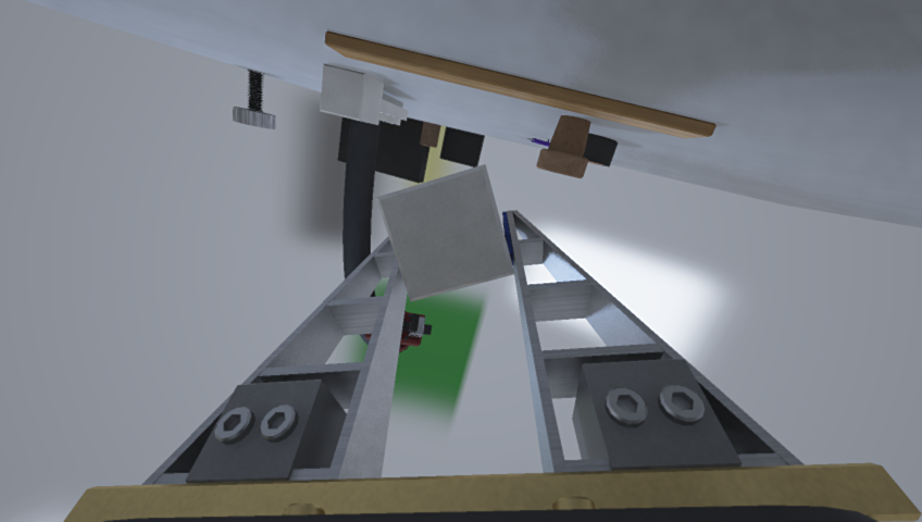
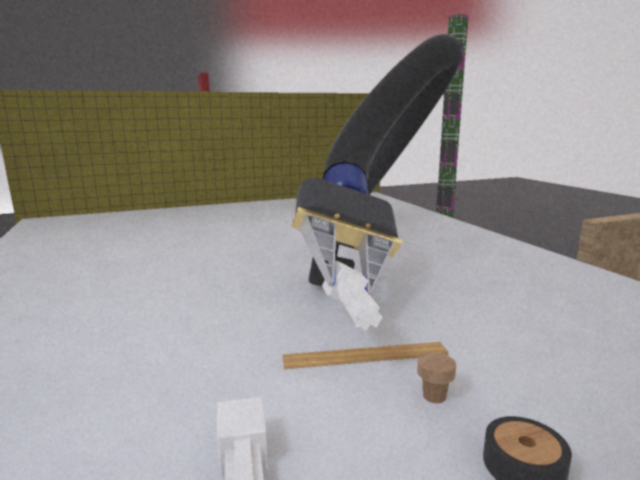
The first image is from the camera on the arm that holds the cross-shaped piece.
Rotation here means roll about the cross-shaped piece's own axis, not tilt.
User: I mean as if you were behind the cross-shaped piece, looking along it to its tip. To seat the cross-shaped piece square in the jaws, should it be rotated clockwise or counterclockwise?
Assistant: clockwise
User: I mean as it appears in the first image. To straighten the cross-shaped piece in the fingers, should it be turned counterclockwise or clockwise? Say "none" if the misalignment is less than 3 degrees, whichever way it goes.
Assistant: clockwise
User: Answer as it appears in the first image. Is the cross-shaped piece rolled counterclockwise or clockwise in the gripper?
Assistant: counterclockwise
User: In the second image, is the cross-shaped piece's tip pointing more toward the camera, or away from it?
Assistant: toward
